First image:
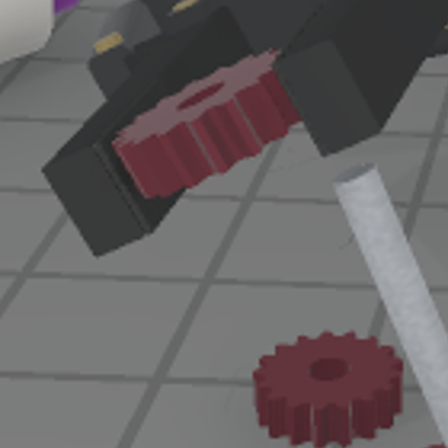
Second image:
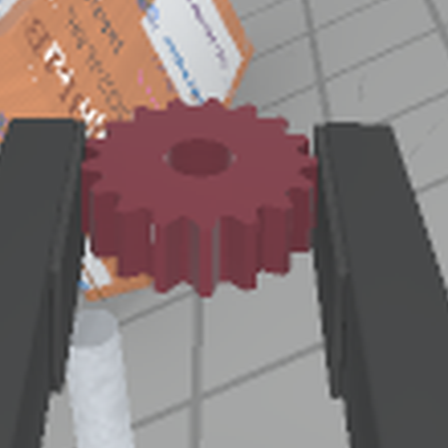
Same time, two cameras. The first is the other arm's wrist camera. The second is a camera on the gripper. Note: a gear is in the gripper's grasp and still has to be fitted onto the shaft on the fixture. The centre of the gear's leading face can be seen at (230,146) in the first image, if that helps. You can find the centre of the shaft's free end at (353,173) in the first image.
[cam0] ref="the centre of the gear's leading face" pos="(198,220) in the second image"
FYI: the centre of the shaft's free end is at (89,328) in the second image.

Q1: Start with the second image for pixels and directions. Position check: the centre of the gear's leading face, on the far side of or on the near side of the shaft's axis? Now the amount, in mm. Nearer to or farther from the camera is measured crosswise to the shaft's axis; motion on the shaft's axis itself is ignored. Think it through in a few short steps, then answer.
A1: The second image: leading end at (198,220), shaft at (89,328)
The first image: leading end at (230,146), shaft at (353,173)
Let g be the gap along the axis, d the offset away from the second image's camera, and s the offset to the right in the second image
s ≈ 13.4 mm
In the second image it looks 8.8 mm out along the axis: 0.78 g + 0.63 d - 0.04 s = 8.8
In the first image it looks 9.7 mm out along the axis: 0.96 g - 0.26 d + 0.05 s = 9.7
Solving: g = 10.0 mm, d = 2.4 mm
Final answer: far side, 2.4 mm
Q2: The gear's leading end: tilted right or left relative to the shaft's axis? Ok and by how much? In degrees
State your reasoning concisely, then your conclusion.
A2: Leading end at (198,220)
10 mm back along its center line: (199,140)
If it were straight, that would be at (190,141)
The difference has a component of 9.3 px right
At about 9.16 px/mm, that's 9.3 / 9.16 = 1.0 mm
Its rear end leans asin(1.0 / 10) = 6° that way, so its leading end points left
Final answer: left, 6°
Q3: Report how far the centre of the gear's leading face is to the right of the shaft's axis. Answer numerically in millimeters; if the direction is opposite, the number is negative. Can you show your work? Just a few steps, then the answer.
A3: Leading end at (198,220), shaft at (89,328)
Gap along the axis ≈ 10.0 mm
Pushed straight on, it lands at (206,295)
Its miss has a component of 119.7 px right
Scale that way ≈ 8.95 px/mm
Offset = 119.7 / 8.95 = 13.4 mm
Final answer: 13.4
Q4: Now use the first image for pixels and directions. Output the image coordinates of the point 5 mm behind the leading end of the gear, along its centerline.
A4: (211,115)
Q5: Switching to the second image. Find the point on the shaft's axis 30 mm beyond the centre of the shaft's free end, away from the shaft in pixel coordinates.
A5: (57,88)
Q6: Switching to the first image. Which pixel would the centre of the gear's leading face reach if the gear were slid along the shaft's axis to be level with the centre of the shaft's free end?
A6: (259,212)
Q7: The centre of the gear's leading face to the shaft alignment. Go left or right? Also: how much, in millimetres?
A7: right, 13.6 mm
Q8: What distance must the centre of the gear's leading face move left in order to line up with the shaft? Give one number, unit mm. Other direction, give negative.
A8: -13.6
